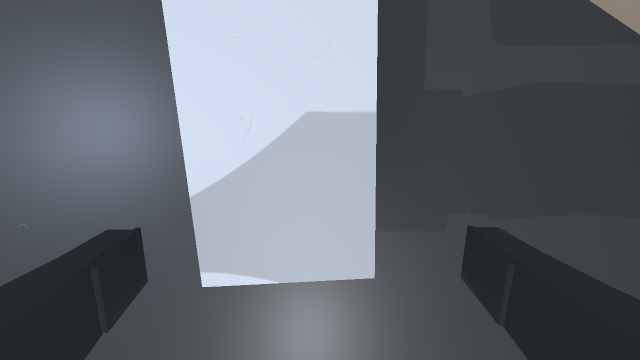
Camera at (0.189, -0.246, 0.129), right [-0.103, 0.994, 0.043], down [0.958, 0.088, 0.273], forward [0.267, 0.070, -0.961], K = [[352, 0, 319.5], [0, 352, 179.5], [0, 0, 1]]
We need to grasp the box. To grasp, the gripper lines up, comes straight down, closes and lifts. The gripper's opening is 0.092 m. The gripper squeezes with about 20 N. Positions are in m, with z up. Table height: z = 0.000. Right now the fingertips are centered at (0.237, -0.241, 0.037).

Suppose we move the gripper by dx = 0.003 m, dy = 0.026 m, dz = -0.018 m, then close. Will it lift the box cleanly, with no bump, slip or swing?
No

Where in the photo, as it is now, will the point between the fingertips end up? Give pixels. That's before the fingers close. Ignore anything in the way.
(381, 242)

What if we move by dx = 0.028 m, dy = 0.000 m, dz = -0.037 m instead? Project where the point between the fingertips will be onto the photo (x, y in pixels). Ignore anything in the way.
(300, 272)

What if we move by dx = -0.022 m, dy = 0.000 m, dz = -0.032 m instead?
(312, 155)

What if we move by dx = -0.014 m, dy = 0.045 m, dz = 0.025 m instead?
(518, 263)

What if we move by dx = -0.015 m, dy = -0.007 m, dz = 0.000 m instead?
(287, 202)

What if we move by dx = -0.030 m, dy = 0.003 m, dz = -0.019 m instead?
(325, 140)

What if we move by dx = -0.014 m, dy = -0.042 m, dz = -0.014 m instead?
(174, 179)
